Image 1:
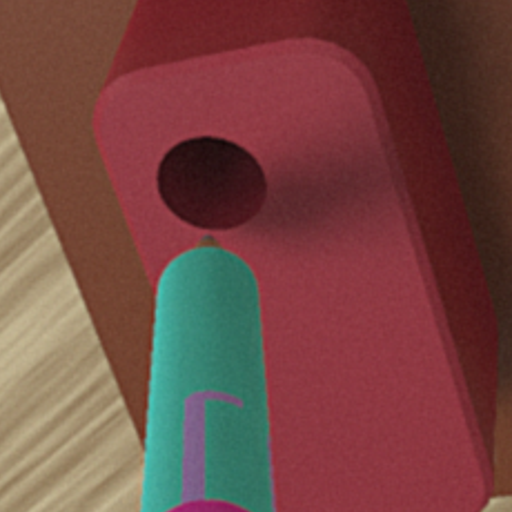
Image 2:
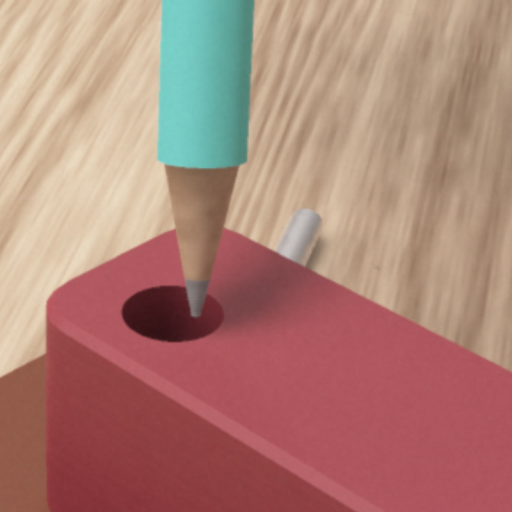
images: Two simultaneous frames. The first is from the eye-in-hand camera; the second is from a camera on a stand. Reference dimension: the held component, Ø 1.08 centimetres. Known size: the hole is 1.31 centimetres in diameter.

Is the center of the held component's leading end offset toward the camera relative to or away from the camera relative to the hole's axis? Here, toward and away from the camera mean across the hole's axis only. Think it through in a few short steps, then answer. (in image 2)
Image 2: leading end at (196, 315), hole at (172, 313)
Image 1: leading end at (208, 238), hole at (211, 184)
Let g be the gap along the axis, d the offset away from image 2's camera, and s the offset to the right in image 2
s ≈ 2.9 mm
In image 2 it looks -0.2 mm out along the axis: 0.83 g + 0.55 d = -0.2
In image 1 it looks 6.3 mm out along the axis: 0.55 g - 0.79 d + 0.25 s = 6.3
Solving: g = 3.0 mm, d = -4.9 mm
Final answer: toward

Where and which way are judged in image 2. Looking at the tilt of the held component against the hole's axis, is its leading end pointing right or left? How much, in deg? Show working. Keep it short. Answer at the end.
Leading end at (196, 315)
30 mm back along its center line: (205, 72)
If it were straight, that would be at (209, 97)
The difference has a component of 4.8 px left
At about 8.66 px/mm, that's 4.8 / 8.66 = 0.6 mm
Its rear end leans asin(0.6 / 30) = 1° that way, so its leading end points right
Final answer: right, 1°

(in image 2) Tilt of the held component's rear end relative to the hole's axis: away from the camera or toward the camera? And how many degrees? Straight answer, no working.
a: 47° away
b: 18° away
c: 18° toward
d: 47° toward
b
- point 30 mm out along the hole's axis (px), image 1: (168, 339)
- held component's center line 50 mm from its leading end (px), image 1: (208, 408)
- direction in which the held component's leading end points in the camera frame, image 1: [0.00, -0.24, 0.97]
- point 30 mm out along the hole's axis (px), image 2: (183, 101)
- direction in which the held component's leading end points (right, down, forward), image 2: [0.00, 0.95, 0.31]
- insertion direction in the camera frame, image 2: [0.03, 0.80, 0.59]
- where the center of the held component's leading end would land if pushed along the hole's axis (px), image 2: (194, 335)
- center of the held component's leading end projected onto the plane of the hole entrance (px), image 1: (212, 224)

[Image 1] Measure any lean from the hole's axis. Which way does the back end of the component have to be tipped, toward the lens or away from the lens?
Away from the lens

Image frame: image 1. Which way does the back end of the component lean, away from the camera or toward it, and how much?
Toward the camera, 18 degrees.
